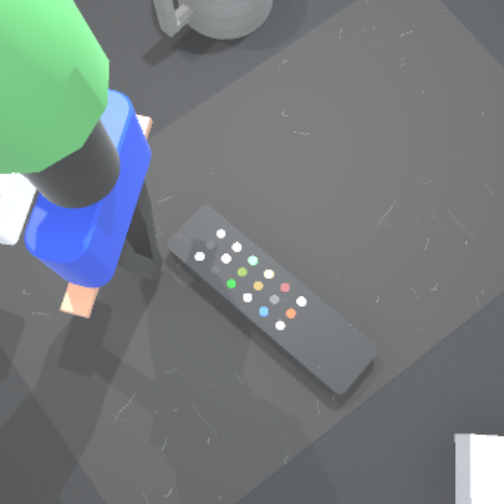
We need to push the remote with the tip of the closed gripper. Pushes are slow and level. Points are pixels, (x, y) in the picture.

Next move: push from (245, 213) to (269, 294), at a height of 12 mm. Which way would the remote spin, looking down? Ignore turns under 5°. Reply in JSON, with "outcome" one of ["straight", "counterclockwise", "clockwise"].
{"outcome": "counterclockwise"}
